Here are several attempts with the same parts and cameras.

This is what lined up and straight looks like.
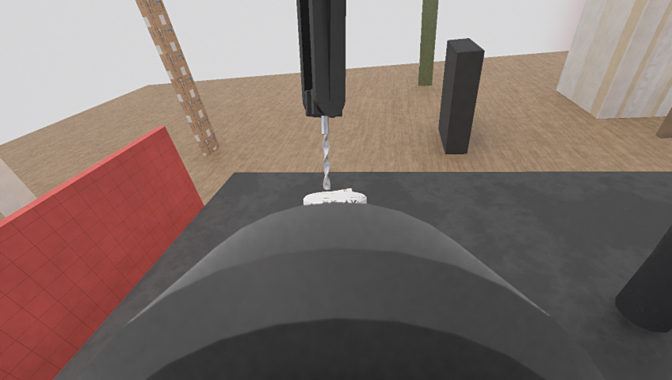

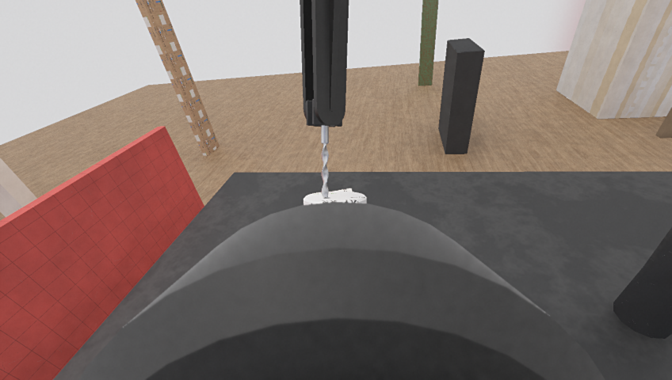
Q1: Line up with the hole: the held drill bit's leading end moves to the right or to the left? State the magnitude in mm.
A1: 1 mm right

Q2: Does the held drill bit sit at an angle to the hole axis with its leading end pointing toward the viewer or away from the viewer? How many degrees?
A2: 0°
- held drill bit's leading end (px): [325, 196]
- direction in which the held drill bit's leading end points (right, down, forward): [-0.01, 0.99, 0.15]

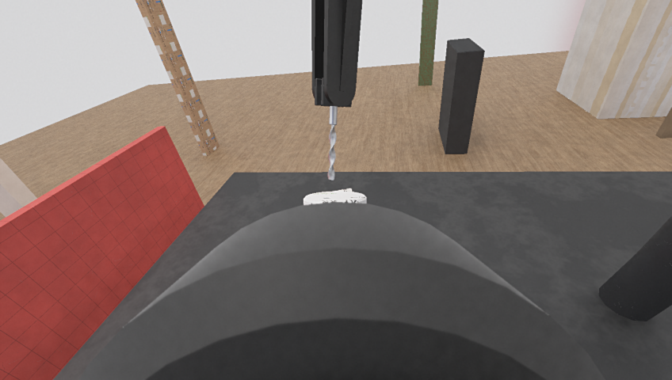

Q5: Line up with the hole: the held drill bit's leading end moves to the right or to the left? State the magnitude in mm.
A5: 3 mm left

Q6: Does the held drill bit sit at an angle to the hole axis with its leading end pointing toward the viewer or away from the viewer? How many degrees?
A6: 5° away
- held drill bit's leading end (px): [331, 179]
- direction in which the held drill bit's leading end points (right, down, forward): [-0.04, 0.97, 0.24]

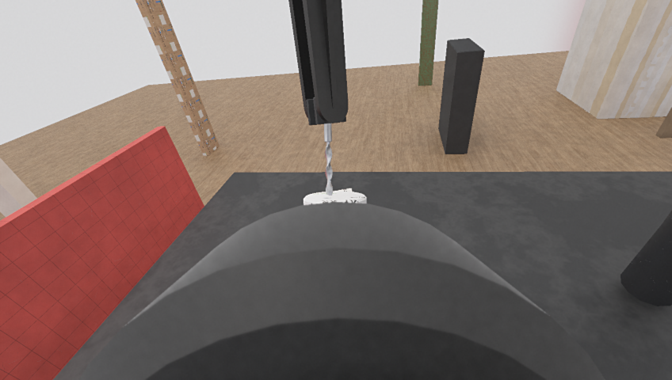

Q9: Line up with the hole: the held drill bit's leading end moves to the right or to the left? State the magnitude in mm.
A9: 1 mm left

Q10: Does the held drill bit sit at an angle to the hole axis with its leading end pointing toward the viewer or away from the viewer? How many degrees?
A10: 6° away
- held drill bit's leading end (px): [329, 194]
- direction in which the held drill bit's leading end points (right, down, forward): [0.01, 0.96, 0.26]

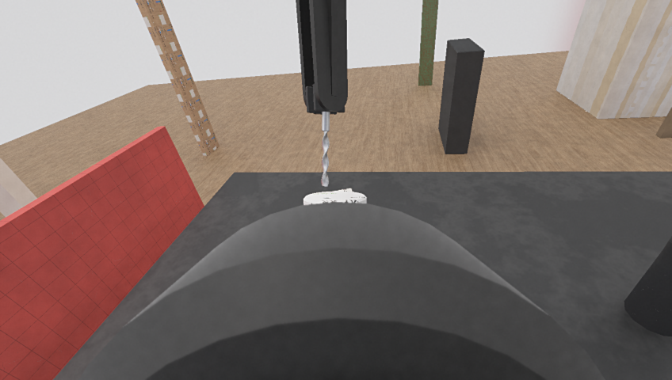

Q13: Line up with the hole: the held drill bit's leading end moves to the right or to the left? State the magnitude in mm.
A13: 1 mm right

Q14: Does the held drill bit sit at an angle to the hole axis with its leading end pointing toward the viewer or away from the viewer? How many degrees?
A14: 3° away
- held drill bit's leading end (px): [324, 185]
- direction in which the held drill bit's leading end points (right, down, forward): [-0.02, 0.98, 0.21]

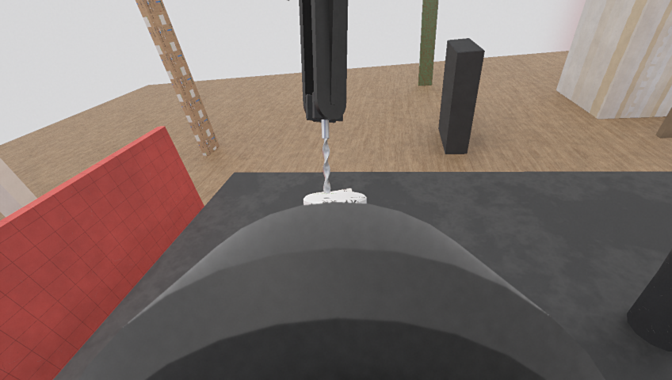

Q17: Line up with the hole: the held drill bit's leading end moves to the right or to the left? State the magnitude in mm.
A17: 0 mm

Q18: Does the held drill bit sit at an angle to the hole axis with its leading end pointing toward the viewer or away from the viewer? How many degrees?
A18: 0°
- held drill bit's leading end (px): [327, 193]
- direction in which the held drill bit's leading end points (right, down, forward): [0.02, 0.99, 0.16]

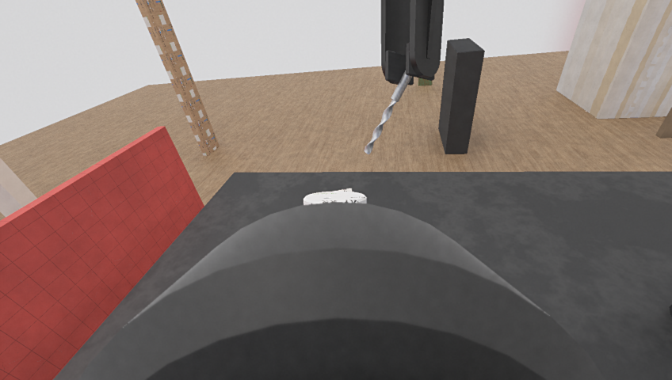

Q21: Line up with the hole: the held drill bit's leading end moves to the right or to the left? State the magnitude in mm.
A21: 24 mm left

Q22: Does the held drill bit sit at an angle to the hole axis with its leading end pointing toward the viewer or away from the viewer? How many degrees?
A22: 19° away
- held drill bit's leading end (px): [366, 152]
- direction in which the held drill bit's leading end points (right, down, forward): [-0.41, 0.80, 0.45]

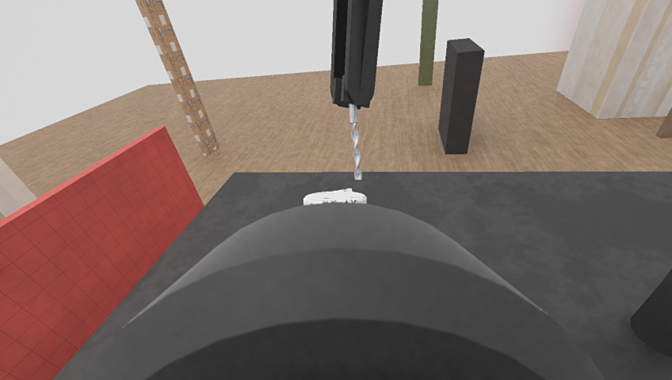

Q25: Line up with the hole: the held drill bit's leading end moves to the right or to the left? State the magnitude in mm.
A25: 19 mm left

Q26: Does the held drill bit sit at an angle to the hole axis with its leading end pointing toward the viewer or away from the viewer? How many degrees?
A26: 6° toward
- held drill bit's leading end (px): [358, 179]
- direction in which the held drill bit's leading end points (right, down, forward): [0.08, 1.00, 0.04]
